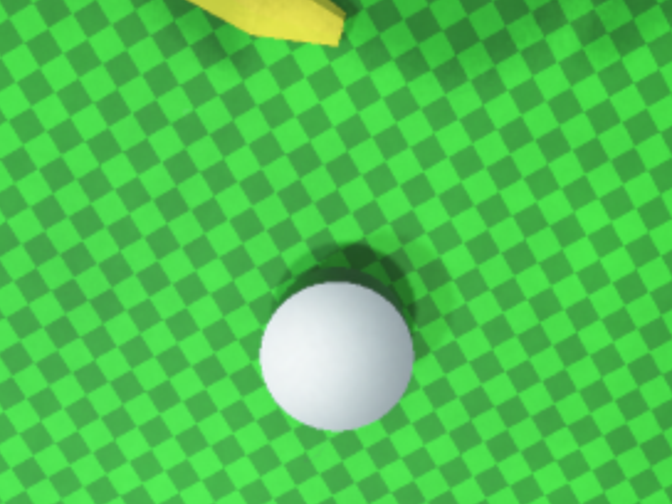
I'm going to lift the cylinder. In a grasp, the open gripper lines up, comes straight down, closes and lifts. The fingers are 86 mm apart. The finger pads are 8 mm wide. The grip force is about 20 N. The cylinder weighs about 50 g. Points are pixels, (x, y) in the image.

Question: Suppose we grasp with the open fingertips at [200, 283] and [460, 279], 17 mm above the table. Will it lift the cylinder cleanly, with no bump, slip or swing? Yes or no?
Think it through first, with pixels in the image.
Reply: Way in: clear.
The fingers overlap it by 13 mm from their tips.
They meet a corner or a slope.
That's too steep for friction to hold.
Answer: No
